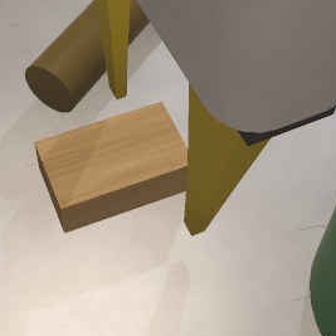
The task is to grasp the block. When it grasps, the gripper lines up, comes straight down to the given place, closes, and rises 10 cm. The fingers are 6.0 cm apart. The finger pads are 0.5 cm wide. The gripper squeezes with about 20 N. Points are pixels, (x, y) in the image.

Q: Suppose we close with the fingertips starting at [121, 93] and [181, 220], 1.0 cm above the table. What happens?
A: It's held firmly, and lifts cleanly.
